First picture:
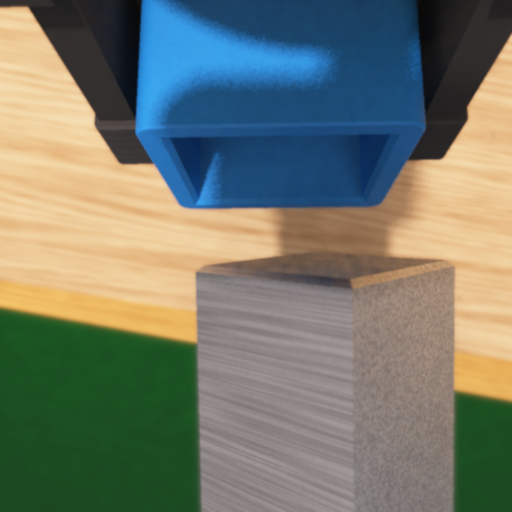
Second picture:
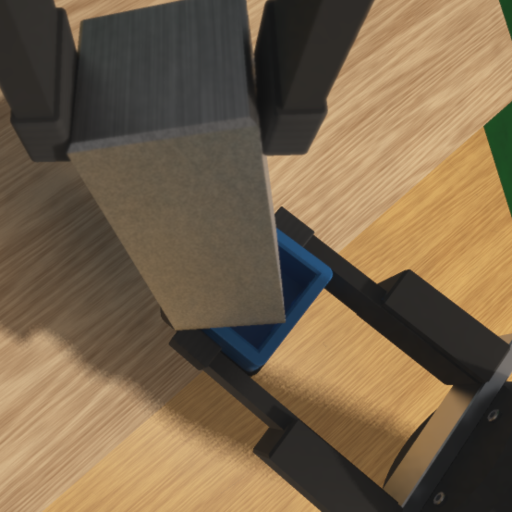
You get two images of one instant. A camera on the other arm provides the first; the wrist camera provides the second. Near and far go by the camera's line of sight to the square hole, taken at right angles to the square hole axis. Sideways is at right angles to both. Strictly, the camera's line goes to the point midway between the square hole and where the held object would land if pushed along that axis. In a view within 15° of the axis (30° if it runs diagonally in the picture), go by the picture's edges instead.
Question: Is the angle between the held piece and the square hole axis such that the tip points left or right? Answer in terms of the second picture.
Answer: Right
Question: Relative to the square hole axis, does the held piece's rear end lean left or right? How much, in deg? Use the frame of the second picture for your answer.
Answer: Left, 16.5 degrees
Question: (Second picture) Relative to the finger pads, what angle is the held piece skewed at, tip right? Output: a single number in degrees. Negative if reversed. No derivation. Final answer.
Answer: 11.8
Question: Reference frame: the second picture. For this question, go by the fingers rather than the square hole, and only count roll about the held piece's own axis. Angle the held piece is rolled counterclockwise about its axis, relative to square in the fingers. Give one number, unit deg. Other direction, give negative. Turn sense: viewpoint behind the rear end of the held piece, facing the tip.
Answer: -1.0
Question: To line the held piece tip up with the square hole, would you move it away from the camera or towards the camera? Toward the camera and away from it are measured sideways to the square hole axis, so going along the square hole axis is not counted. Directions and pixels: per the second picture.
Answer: Away
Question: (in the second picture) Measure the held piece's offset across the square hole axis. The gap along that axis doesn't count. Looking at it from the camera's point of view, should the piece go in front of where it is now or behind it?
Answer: behind
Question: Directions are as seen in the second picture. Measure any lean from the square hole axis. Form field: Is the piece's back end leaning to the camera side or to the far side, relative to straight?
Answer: The back end leans 3.3° to the far side.
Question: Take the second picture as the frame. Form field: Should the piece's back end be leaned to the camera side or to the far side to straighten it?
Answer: The back end should be leaned 3.3° to the camera side.
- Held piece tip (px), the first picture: [326, 262]
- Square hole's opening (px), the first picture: [279, 175]
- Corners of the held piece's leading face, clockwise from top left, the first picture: [204, 265], [310, 251], [446, 259], [350, 279]
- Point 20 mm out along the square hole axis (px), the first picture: [281, 281]
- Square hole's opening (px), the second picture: [248, 279]
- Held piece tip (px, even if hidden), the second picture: [227, 277]
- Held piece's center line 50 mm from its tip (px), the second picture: [201, 199]
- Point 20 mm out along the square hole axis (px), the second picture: [256, 264]
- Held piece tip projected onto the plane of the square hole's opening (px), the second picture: [222, 288]
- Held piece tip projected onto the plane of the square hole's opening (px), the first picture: [324, 183]
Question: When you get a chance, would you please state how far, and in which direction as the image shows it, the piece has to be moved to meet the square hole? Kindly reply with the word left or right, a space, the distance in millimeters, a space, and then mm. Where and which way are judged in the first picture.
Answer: left 8.4 mm
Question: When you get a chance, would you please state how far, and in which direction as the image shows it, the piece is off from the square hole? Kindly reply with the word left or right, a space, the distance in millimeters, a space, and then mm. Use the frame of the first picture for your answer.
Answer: right 8.4 mm
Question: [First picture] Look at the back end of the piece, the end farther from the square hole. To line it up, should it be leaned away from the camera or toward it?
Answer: Toward it
